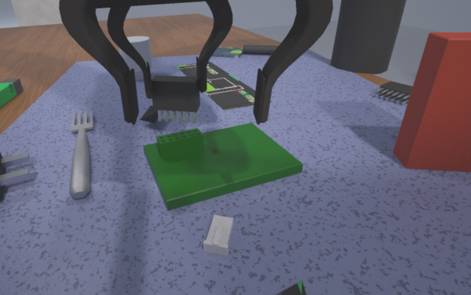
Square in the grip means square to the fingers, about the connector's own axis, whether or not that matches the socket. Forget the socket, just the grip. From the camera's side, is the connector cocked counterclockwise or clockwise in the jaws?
clockwise

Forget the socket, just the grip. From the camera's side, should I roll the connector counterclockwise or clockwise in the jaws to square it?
counterclockwise

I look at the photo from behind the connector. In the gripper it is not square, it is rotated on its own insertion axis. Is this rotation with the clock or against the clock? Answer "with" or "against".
with

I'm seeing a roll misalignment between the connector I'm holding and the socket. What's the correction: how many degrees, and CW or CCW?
32° CCW

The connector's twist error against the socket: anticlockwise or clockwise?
The twist error is clockwise.

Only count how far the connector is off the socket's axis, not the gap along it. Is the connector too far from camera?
Yes

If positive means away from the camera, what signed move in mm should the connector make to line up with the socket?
-9 mm
